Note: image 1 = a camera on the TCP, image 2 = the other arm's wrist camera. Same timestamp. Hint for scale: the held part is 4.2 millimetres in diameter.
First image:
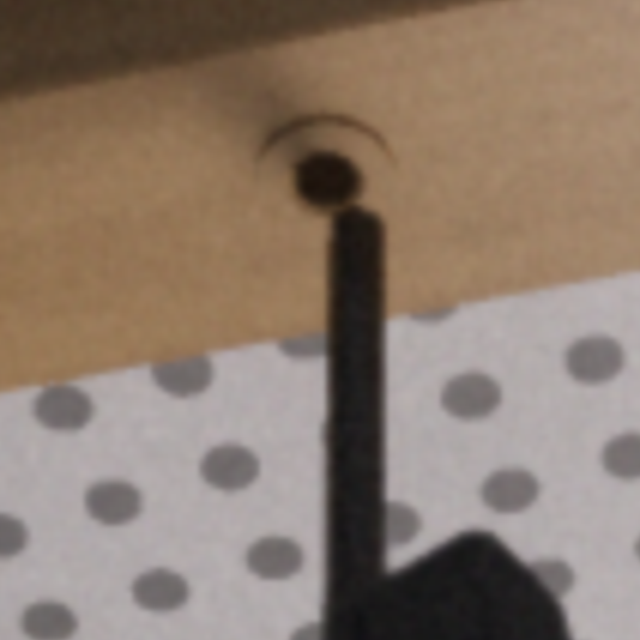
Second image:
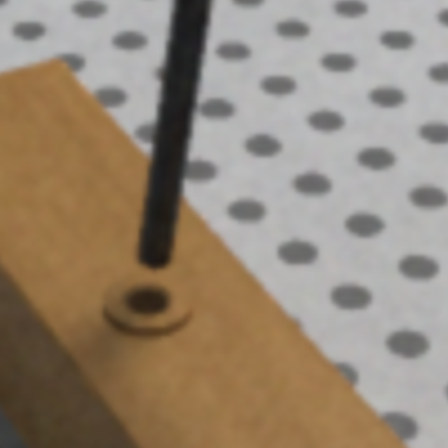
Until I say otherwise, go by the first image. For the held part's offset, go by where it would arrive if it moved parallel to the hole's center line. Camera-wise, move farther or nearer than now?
Nearer
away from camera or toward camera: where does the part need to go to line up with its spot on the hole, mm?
toward camera, 1.2 mm
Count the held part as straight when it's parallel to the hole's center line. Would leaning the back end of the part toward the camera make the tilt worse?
No
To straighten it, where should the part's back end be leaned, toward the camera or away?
It should be leaned toward the camera.
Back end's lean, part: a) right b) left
b
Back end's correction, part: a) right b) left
a
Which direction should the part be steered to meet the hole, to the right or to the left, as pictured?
It should be steered to the left.
